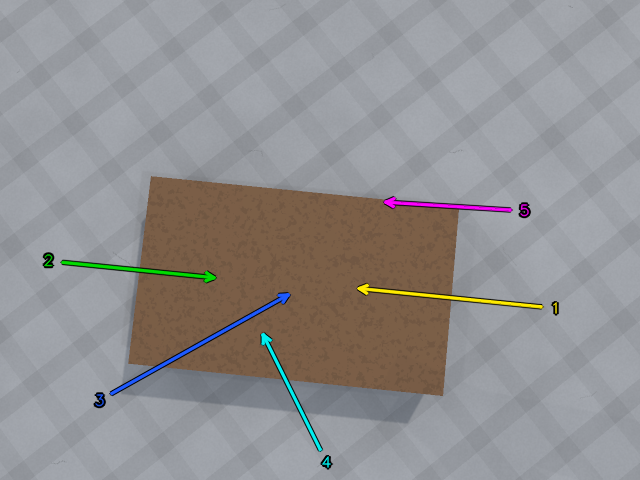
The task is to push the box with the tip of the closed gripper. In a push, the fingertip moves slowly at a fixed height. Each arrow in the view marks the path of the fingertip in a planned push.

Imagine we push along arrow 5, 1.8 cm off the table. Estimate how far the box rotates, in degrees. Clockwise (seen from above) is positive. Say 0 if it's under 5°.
-18

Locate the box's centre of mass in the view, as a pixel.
[296, 284]
